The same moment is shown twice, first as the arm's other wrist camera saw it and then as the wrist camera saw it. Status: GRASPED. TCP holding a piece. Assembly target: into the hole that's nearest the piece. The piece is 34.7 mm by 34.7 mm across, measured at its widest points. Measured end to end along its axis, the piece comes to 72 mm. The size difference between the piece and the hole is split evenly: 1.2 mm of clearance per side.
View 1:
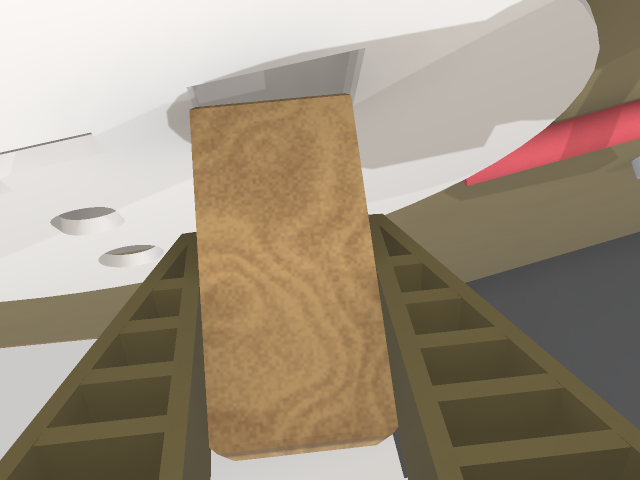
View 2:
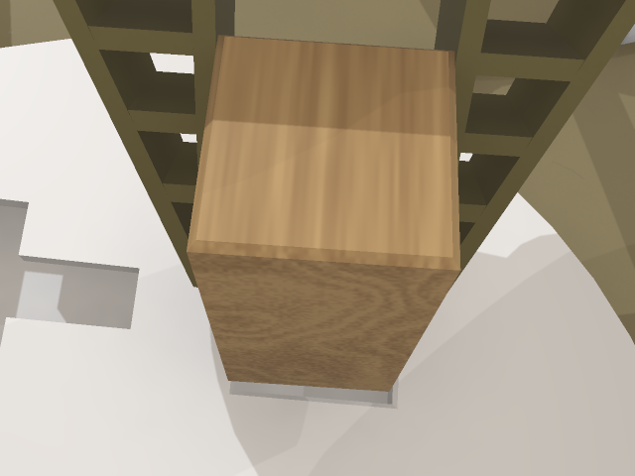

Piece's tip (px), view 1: (273, 134)
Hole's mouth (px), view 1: (278, 102)
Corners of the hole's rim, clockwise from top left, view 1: (191, 88), (360, 50), (347, 114), (210, 145)
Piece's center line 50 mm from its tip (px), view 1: (294, 342)
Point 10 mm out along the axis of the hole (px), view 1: (288, 141)
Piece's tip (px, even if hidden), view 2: (313, 311)
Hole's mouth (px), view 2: (320, 317)
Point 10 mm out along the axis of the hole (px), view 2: (328, 310)
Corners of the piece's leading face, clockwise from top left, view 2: (249, 241), (385, 250), (383, 387), (234, 376)
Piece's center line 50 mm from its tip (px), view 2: (323, 212)
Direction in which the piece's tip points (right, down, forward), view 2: [-0.03, 0.41, 0.91]
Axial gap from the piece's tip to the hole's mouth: 8 mm
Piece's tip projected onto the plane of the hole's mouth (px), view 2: (308, 316)
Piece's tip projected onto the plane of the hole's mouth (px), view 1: (266, 105)
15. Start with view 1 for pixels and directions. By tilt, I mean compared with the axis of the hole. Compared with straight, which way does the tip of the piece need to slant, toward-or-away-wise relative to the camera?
Toward the camera
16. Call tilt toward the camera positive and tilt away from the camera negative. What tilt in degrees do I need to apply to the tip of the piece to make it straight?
+8.5°
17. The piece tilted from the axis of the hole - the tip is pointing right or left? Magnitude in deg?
Right, 7.4°
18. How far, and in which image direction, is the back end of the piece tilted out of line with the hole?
7.4° to the left
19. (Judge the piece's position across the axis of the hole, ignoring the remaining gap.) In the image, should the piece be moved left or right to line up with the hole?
Right
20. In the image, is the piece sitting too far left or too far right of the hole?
Left
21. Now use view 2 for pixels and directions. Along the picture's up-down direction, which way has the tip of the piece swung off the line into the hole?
Downward
